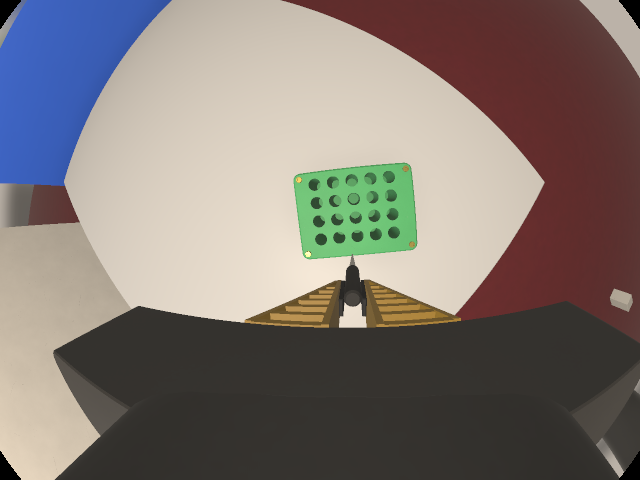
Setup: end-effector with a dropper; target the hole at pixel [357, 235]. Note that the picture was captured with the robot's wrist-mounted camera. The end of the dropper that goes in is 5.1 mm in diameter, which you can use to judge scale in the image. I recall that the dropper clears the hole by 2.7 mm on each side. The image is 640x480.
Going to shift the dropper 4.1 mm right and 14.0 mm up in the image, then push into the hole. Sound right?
No. Swing the dropper's back end 2.3° down in the image, pivoting on its tip. Then make that move, and slide it straight in.
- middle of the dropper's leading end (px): (352, 254)
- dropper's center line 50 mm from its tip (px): (352, 270)
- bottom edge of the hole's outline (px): (357, 242)
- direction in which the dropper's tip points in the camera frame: [0.13, -0.14, 0.98]
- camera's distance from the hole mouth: 20.5 cm
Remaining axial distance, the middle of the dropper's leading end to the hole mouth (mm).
Unclear from nearly end-on: about 6 to 27 mm. A look from the side would settle it.
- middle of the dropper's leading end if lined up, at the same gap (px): (357, 238)
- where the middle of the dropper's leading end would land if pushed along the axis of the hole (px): (352, 251)
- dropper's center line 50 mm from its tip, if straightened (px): (352, 273)
